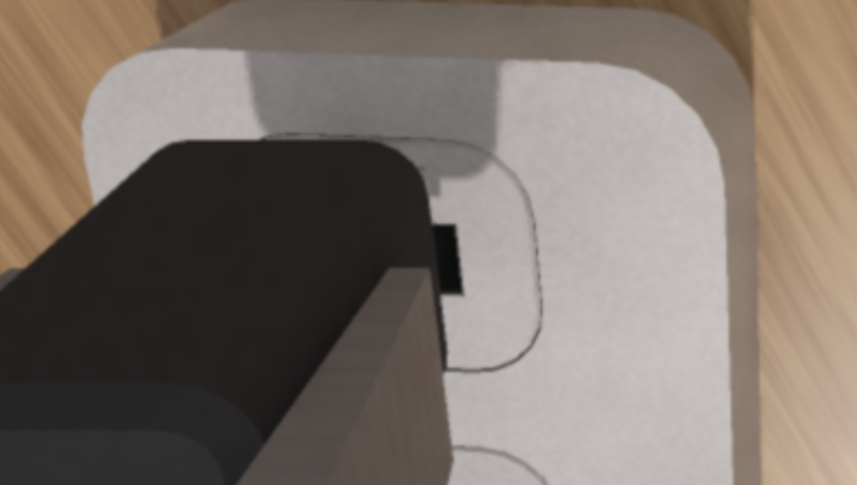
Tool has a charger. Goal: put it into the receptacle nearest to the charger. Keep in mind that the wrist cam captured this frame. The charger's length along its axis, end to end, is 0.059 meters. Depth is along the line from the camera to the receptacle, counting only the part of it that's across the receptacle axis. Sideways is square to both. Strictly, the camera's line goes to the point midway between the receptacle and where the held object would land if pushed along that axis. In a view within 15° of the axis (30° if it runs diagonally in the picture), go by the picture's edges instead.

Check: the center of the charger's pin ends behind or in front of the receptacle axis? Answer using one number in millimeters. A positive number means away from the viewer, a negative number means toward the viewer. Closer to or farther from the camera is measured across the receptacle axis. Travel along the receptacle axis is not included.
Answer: -5.3
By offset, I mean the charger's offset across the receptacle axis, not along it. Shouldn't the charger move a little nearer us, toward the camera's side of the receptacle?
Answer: No
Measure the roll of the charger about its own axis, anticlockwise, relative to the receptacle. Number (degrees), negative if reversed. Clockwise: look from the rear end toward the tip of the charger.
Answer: 0
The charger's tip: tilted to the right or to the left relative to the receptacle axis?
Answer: left
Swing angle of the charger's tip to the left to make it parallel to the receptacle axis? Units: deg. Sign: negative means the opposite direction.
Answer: -5
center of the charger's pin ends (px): (356, 195)
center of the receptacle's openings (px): (383, 256)
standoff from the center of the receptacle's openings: 3.3 mm
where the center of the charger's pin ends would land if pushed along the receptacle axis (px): (370, 182)
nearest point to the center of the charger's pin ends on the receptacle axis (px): (371, 270)
